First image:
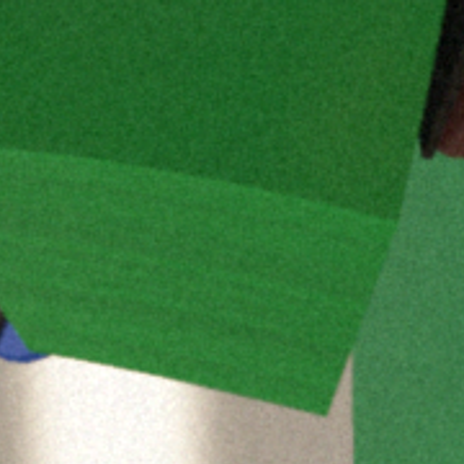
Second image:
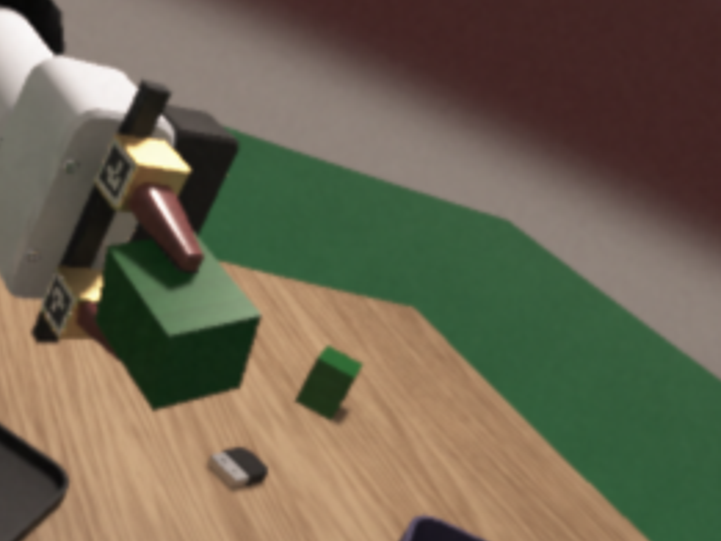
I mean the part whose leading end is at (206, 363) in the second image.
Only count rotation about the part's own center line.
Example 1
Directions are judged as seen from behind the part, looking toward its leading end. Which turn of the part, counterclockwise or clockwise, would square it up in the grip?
Counterclockwise
